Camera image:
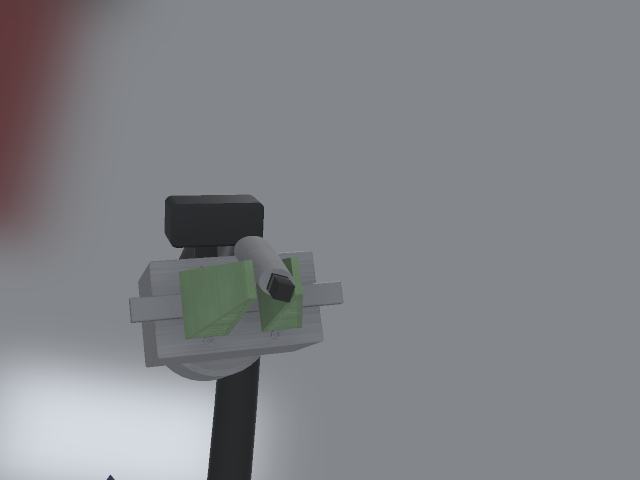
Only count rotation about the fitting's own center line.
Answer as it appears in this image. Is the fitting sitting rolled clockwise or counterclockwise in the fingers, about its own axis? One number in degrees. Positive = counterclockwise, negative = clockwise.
-17
